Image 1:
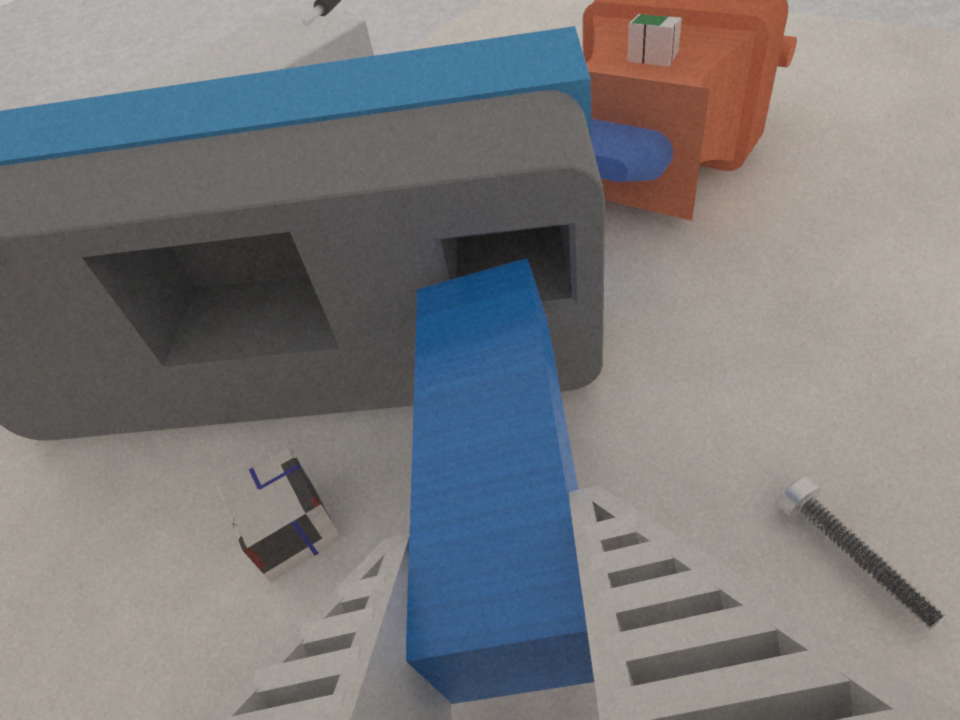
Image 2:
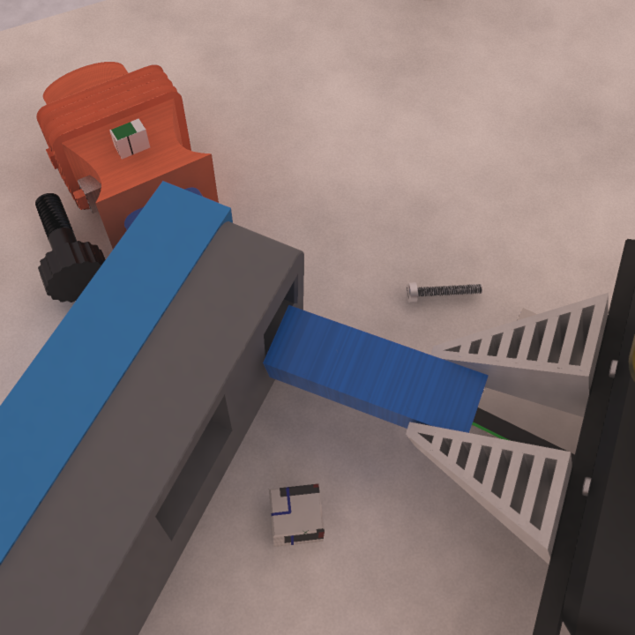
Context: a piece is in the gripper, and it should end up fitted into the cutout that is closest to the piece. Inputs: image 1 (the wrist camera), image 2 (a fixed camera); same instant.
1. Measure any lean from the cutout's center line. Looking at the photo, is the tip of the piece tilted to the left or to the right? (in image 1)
To the left.
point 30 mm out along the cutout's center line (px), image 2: (366, 354)
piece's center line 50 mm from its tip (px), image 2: (424, 394)
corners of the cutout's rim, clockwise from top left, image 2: (296, 277), (296, 304), (266, 358), (265, 333)
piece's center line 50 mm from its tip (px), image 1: (503, 545)
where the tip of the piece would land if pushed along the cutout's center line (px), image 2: (274, 339)
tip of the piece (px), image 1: (484, 305)
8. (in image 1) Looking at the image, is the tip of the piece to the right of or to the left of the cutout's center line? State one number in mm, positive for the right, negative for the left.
-5
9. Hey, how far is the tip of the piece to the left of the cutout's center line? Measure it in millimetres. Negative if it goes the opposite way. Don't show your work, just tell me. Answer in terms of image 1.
5
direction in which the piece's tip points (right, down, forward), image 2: [-0.92, -0.33, 0.20]
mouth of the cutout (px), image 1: (509, 273)
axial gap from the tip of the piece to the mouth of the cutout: 2 mm
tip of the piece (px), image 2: (279, 341)
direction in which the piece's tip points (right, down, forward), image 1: [-0.04, -0.71, 0.70]
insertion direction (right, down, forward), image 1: [-0.01, -0.74, 0.67]
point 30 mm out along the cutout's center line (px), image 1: (518, 401)
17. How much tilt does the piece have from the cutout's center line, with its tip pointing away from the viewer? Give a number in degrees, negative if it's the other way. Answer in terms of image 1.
3
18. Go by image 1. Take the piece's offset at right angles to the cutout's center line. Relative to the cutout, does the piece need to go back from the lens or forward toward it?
Forward toward the lens, 6 mm.
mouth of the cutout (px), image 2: (281, 318)
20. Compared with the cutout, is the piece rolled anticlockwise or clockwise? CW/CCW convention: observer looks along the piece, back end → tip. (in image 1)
anticlockwise
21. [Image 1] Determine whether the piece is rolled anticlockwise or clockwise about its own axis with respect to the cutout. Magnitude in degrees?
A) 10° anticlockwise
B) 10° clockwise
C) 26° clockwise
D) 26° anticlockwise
A
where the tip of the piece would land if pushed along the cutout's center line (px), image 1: (484, 299)
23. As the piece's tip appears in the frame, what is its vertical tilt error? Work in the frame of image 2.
Tip tilted down
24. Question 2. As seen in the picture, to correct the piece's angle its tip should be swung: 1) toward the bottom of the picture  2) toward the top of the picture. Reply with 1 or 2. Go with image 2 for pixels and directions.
2
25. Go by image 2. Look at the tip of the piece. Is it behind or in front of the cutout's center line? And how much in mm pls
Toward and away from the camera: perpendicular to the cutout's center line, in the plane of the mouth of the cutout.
behind, 3 mm
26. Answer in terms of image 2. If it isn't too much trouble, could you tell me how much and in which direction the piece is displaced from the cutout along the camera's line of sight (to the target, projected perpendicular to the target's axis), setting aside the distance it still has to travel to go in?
3 mm away from the camera
